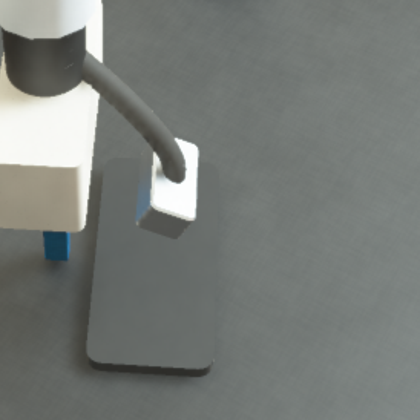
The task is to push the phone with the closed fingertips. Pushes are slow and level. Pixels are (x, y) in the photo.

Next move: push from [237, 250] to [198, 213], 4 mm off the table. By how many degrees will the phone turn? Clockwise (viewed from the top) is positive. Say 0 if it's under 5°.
-13
